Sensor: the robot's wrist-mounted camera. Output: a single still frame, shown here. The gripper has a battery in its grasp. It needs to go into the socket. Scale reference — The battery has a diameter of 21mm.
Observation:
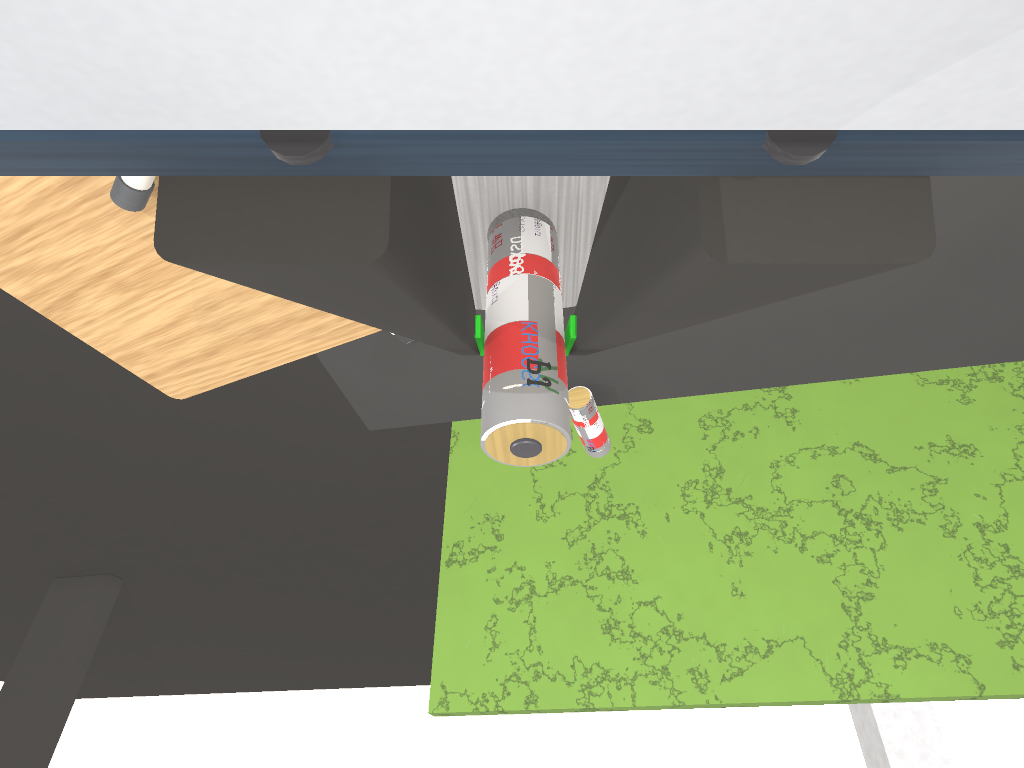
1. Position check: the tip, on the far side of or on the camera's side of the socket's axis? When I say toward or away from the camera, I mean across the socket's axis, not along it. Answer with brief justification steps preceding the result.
Tip at [523, 244], socket at [521, 237]
Gap along the axis ≈ 7.1 mm
Pushed straight in, it lands at [523, 229]
Its miss has a component of 7.9 px towards the camera
Scale that way ≈ 2.61 px/mm
Offset = 7.9 / 2.61 = 3.0 mm
So: camera's side
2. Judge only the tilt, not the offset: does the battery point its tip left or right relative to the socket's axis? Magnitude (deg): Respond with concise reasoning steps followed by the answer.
Tip at [523, 244]
50 mm back along its center line: [525, 376]
If it were straight, that would be at [524, 374]
The difference has a component of 1.0 px right
At about 4.01 px/mm, that's 1.0 / 4.01 = 0.2 mm
Its tail end leans asin(0.2 / 50) = 0° that way
So: 0°
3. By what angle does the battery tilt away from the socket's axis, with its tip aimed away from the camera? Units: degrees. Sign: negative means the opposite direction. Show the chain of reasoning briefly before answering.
If it were straight, the battery would be seen about 39° from end-on
It's seen about 40° from end-on
Its tail end leans 40 - 39 = 1° away from the camera, so its tip points towards the camera
So: -1
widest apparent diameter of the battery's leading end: 70 px
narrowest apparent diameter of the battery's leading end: 54 px
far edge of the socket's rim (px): [521, 263]
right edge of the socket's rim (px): [556, 236]
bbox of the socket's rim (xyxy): [487, 208, 556, 263]
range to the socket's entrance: 19.3 cm
